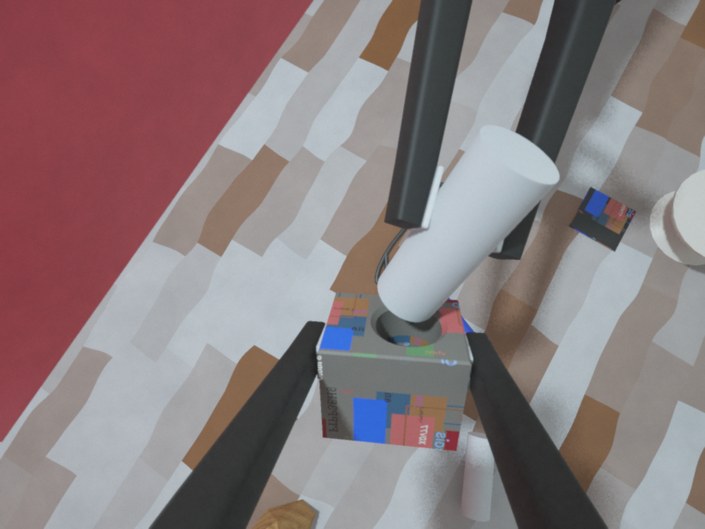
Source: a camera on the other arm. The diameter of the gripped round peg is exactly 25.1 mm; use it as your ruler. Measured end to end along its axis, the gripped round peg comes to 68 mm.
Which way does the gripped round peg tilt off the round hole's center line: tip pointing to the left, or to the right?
left
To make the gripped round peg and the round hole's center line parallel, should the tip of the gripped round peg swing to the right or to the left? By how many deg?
24 degrees right
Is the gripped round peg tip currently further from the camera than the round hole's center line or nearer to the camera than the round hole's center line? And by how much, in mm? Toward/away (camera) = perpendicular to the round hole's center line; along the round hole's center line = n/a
6.7 mm further
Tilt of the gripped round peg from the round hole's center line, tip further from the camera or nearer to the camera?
further
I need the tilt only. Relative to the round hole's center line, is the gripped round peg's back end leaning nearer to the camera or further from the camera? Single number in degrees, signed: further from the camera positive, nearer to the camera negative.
-17
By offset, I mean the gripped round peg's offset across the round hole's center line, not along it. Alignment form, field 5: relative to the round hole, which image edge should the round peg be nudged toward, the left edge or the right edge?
Right edge
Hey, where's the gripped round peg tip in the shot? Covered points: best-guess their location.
[406, 294]
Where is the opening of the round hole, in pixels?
[408, 322]
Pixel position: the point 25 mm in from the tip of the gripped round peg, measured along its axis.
[439, 253]
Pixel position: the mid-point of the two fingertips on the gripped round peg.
[452, 240]
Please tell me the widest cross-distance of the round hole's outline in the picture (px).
67
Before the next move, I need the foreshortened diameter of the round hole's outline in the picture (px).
39
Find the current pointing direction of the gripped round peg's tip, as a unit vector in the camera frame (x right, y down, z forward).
[-0.36, 0.62, 0.69]
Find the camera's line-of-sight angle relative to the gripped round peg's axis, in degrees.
47
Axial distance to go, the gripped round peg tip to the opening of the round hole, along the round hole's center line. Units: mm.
8.3 mm
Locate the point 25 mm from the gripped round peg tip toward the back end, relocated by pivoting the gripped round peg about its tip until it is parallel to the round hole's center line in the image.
[410, 235]
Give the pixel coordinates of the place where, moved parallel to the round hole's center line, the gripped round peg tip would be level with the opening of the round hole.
[405, 311]
